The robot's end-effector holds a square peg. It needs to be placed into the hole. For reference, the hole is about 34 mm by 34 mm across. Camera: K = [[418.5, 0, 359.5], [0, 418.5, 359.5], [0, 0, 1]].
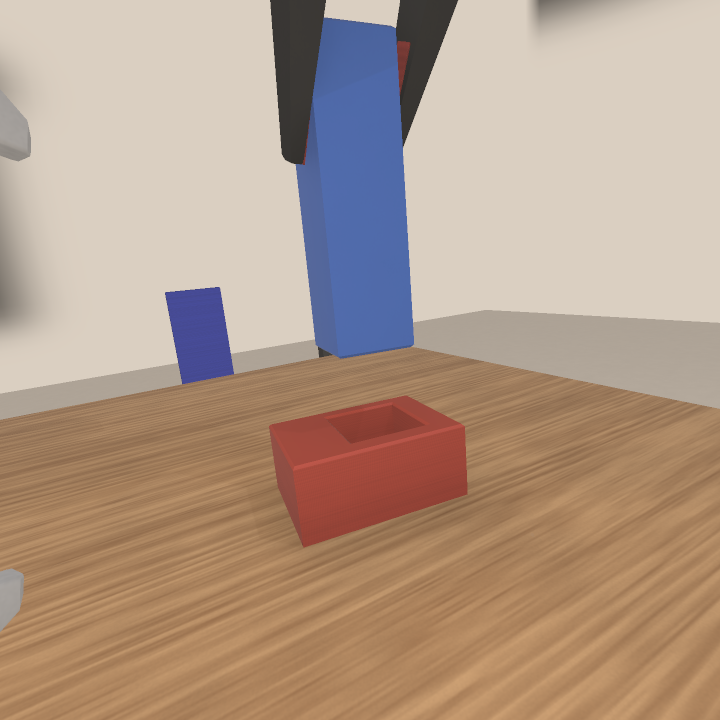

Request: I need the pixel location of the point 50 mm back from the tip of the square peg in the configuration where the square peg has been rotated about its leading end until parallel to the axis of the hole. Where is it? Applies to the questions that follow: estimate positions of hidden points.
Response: (351, 228)
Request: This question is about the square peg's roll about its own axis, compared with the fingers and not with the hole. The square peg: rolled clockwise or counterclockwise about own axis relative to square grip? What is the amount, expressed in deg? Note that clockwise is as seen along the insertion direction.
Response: clockwise, 15°
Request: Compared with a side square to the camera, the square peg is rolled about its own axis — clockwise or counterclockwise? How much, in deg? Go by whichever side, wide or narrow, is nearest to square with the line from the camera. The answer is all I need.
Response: counterclockwise, 21°
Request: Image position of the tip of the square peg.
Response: (362, 347)
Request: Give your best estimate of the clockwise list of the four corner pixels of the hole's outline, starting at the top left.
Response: (326, 417), (391, 402), (427, 423), (351, 442)
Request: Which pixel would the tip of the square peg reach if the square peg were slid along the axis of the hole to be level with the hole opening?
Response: (369, 417)
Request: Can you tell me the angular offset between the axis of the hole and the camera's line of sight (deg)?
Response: 69°
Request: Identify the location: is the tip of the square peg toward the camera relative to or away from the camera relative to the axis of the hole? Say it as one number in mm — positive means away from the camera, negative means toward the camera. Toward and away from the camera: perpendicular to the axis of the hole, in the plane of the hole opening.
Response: 4.0
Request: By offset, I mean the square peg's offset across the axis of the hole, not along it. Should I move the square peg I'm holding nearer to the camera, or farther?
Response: I should move it nearer.
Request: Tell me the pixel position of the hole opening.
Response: (374, 420)
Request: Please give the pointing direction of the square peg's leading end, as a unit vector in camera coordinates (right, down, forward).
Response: [0.09, 0.97, 0.22]
